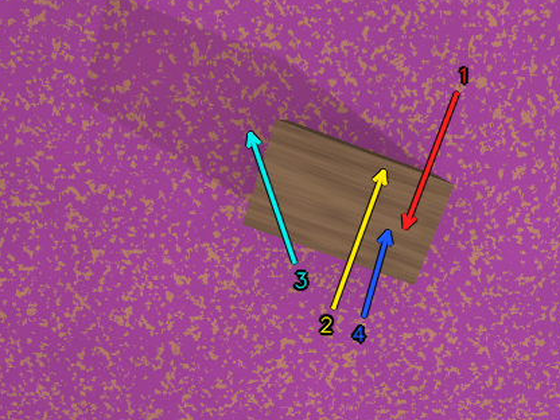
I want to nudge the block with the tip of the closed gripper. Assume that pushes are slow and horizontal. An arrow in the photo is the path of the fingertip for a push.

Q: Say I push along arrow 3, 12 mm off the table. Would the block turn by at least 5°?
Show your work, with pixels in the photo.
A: The push goes from [294, 262] to [250, 134].
In the photo, it goes mostly up.
The center of mass is at [348, 198].
The push's line passes left of the center of mass.
Pushing up, left of the center of mass, turns it clockwise.
Answer: Yes.
